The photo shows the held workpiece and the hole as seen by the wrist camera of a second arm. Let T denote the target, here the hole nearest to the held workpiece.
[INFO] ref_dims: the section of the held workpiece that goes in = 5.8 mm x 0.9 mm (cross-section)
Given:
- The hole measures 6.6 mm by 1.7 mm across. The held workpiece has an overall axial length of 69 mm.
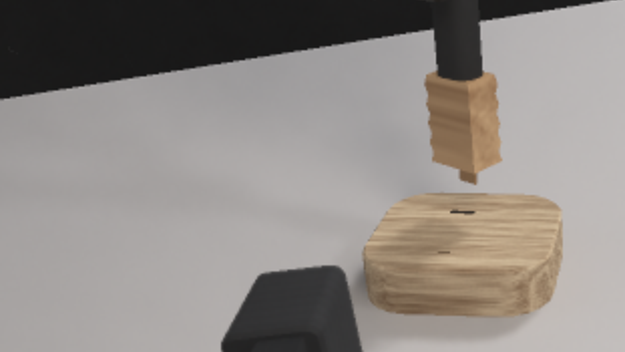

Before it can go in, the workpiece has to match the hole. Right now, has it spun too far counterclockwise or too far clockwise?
clockwise
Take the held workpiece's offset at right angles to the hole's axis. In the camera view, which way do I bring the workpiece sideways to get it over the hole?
To the left
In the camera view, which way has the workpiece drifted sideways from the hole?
To the right
